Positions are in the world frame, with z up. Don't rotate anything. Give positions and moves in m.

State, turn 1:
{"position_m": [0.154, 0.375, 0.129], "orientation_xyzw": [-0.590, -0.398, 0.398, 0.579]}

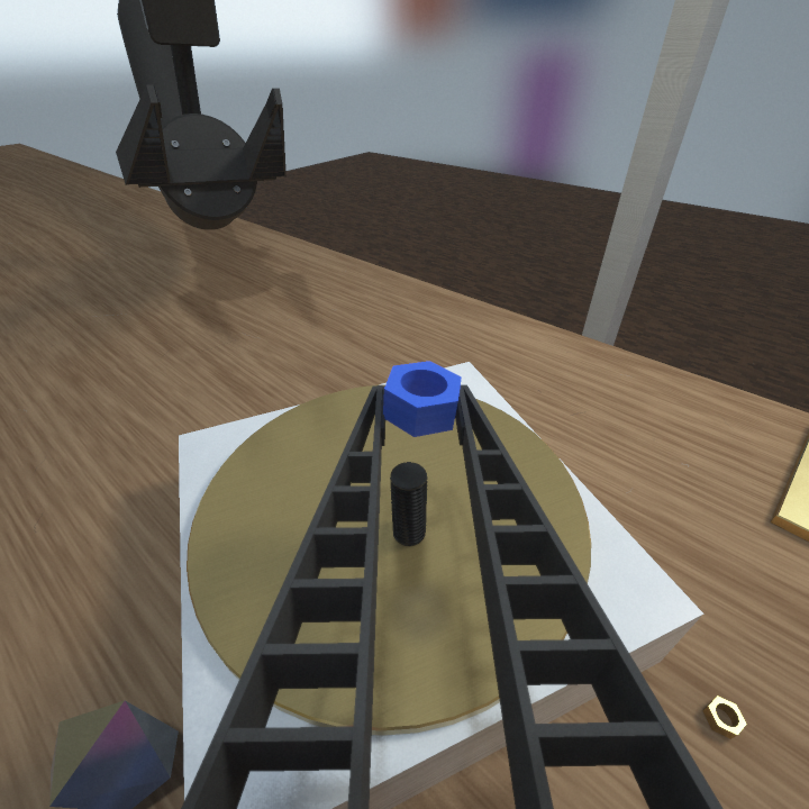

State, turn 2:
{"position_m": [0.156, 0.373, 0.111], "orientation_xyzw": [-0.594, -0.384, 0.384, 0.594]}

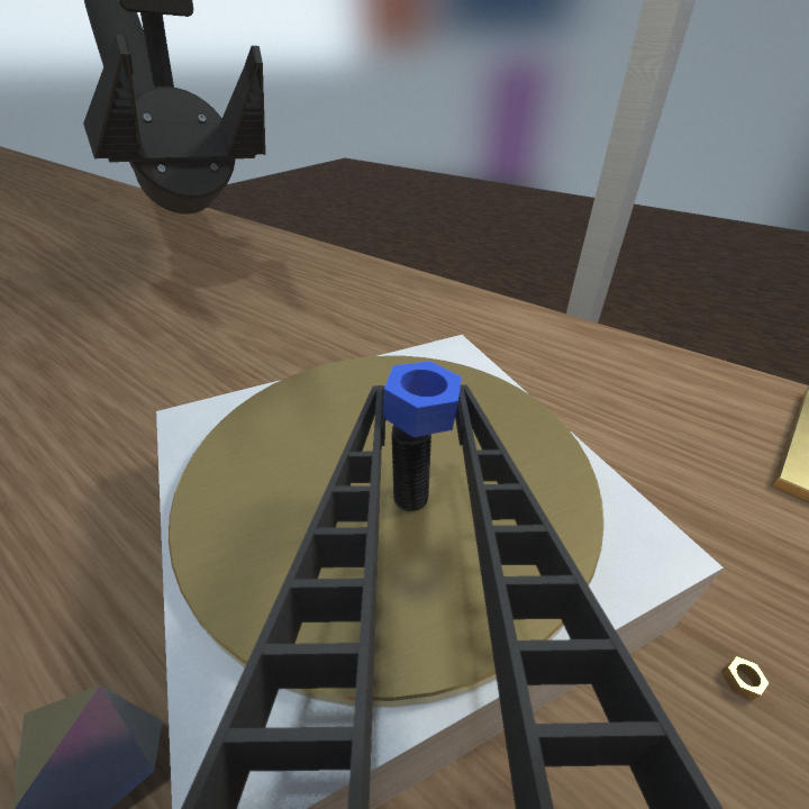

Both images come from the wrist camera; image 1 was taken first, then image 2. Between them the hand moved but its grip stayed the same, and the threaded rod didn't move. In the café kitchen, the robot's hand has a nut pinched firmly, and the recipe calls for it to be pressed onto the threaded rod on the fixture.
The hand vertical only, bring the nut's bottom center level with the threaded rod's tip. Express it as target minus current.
[0.000, 0.000, -0.007]
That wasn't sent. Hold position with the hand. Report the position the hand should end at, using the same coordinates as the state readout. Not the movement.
[0.156, 0.373, 0.111]
